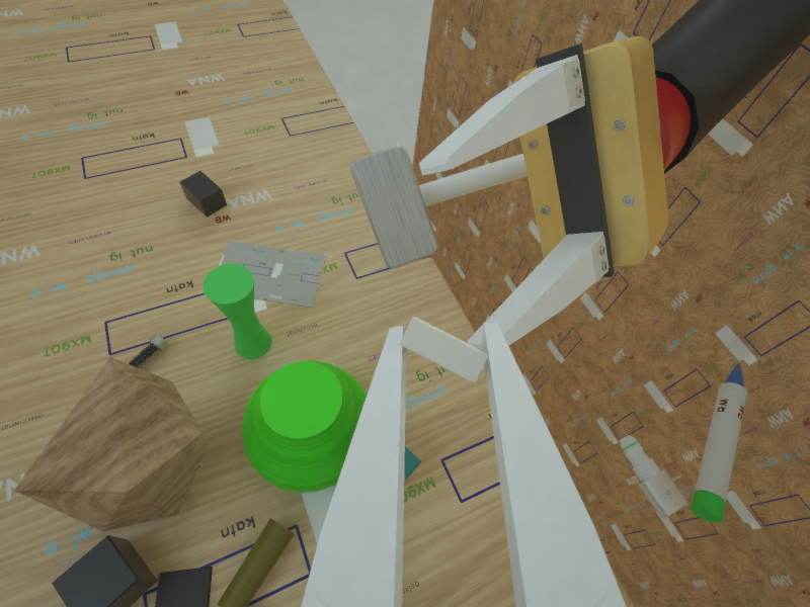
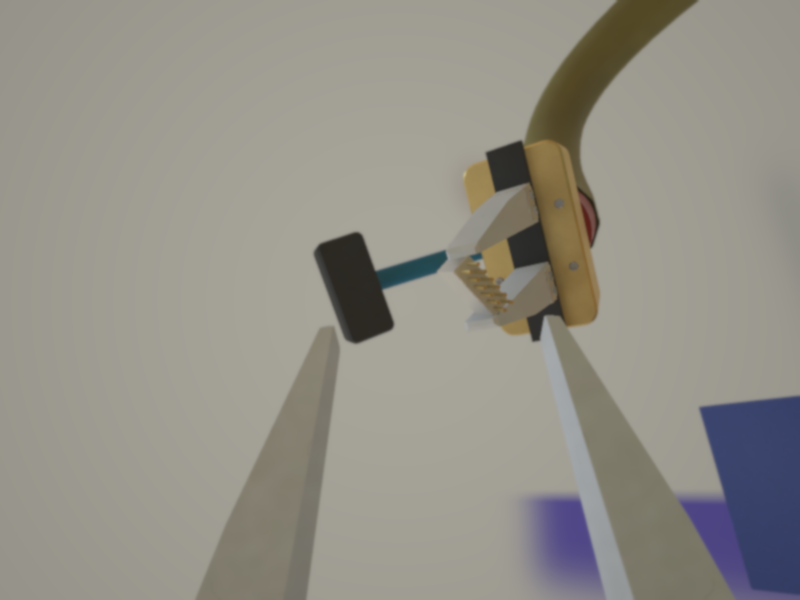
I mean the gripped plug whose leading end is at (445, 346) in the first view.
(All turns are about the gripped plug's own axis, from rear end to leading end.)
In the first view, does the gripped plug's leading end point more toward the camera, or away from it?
away
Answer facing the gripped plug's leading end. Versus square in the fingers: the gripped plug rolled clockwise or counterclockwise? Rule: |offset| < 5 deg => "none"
counterclockwise
